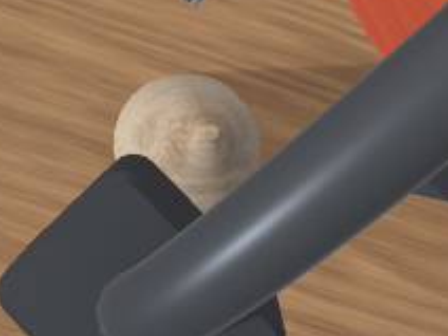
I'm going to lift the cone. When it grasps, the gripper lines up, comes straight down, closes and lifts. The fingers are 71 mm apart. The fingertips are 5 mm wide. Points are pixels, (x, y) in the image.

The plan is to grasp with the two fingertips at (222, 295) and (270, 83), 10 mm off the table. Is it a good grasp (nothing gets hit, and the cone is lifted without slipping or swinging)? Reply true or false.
false
